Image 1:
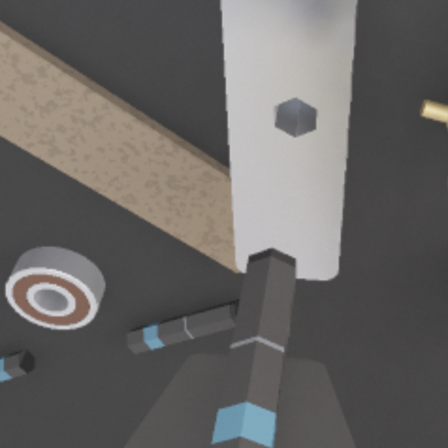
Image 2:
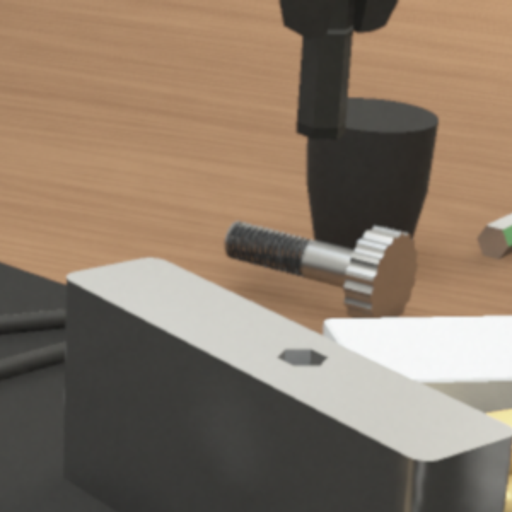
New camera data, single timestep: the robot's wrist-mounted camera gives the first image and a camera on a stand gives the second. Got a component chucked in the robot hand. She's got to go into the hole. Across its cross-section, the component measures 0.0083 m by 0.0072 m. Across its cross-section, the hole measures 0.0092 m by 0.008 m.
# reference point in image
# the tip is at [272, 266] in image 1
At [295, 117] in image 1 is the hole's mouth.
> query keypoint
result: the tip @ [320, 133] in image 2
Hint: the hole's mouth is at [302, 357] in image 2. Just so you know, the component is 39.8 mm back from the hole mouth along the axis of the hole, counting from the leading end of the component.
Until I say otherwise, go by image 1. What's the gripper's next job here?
It's lined up and straight, so push it straight in.
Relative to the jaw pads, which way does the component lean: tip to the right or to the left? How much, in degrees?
0°
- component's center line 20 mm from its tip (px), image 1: [255, 372]
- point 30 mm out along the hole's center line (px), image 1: [278, 223]
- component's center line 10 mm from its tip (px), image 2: [324, 73]
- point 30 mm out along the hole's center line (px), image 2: [315, 191]
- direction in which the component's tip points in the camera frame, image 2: [-0.07, 0.90, 0.42]
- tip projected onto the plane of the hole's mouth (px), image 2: [303, 357]
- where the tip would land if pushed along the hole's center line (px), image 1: [296, 117]
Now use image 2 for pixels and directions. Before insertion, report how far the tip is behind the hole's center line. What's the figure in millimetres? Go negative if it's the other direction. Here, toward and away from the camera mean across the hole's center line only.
0
